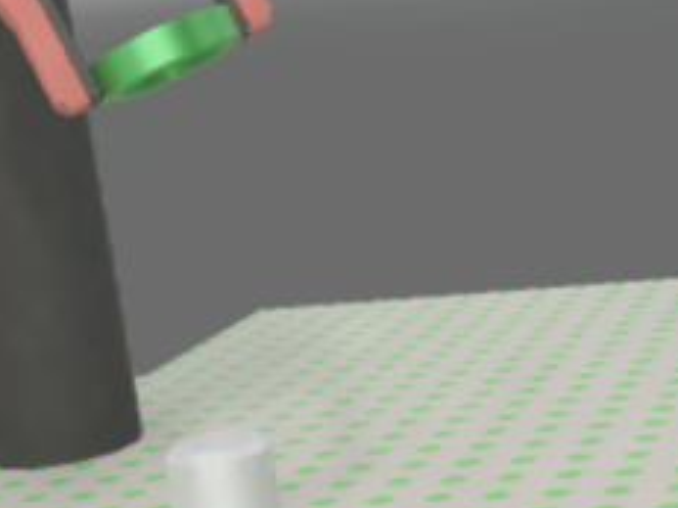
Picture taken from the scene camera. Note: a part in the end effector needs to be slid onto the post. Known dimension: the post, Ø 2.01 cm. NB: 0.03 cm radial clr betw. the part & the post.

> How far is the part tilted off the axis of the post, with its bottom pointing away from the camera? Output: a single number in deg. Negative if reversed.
-8
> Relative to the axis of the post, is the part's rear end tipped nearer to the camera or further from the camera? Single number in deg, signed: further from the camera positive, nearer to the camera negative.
8
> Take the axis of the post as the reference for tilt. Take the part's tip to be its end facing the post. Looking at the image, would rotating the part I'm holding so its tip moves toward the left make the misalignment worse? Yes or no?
No
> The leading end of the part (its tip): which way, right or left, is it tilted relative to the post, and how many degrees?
Right, 17°
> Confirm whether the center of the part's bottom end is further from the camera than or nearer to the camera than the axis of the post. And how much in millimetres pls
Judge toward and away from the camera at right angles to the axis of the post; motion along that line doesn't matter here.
Hard to tell from this view: probably between 15.0 mm nearer and 4.0 mm nearer. A closer look or another angle would help.
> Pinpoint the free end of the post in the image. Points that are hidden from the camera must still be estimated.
[216, 440]
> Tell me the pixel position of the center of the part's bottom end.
[173, 71]
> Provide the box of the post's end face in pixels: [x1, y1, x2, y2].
[173, 428, 259, 453]
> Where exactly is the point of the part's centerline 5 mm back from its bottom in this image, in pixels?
[160, 45]
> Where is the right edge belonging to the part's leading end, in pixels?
[243, 38]
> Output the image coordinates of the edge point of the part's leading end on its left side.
[101, 104]
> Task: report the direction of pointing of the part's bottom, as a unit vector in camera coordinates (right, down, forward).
[0.43, 0.90, 0.08]
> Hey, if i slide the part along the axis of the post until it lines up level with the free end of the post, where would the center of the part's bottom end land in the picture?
[230, 448]
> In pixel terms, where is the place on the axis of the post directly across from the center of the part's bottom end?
[159, 72]
